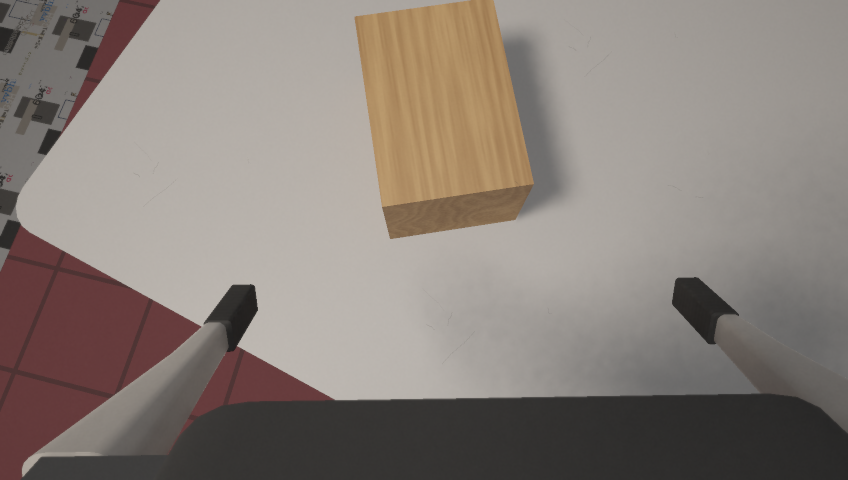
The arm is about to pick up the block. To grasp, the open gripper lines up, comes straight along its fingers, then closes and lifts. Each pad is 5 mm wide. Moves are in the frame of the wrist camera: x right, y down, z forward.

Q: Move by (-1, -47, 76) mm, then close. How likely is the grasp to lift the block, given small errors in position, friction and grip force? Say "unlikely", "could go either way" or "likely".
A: could go either way

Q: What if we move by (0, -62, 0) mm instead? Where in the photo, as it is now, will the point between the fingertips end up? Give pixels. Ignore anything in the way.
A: (464, 56)

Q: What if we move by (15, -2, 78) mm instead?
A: (488, 271)
